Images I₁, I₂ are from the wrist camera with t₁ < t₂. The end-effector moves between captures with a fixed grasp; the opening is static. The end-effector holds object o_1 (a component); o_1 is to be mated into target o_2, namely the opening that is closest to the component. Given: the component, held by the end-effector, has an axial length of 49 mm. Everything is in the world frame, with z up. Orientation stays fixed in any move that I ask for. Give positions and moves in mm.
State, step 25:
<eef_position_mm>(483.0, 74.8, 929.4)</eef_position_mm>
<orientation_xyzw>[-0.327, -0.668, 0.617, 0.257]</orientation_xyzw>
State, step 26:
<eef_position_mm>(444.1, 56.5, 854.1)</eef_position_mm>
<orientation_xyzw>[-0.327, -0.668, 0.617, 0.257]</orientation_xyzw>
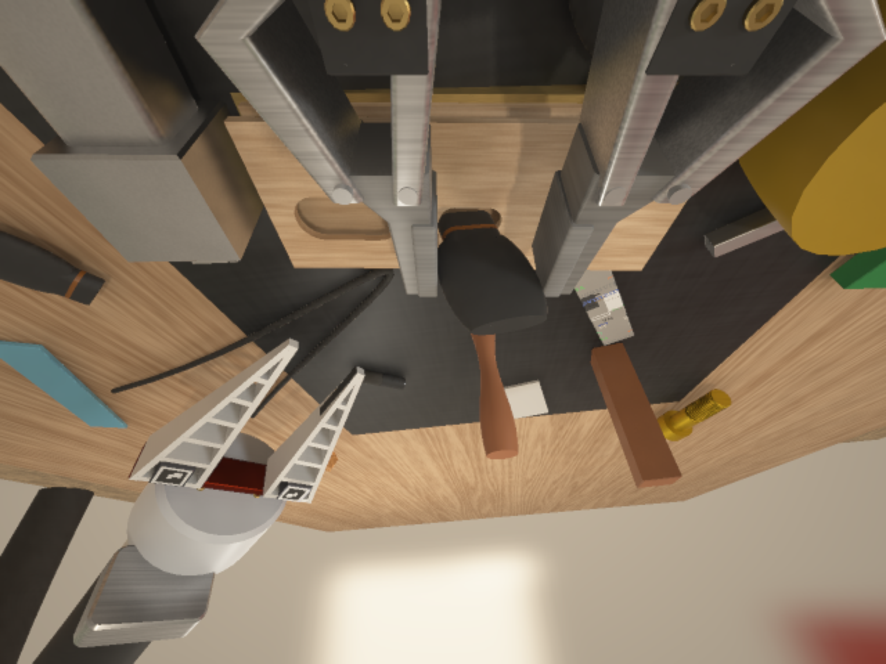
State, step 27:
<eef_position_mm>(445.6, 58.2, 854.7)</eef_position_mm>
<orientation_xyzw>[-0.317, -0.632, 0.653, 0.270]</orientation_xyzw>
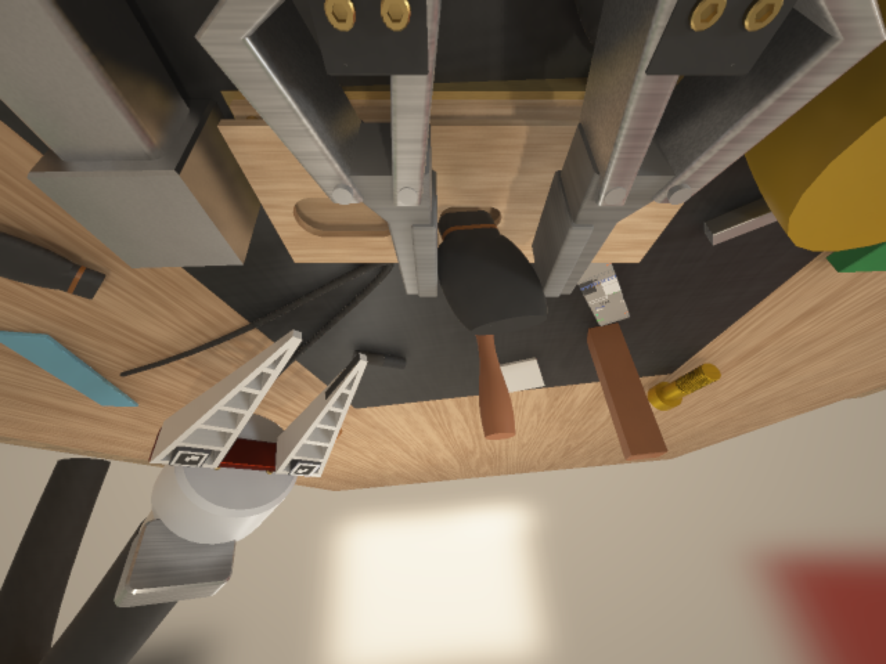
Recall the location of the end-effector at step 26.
(444.1, 56.5, 854.1)
